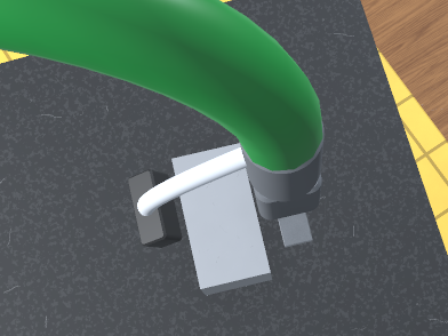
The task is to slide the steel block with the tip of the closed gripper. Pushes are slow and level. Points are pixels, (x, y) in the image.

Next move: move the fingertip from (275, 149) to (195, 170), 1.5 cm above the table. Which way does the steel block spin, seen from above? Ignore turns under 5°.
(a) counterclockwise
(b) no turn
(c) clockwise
a
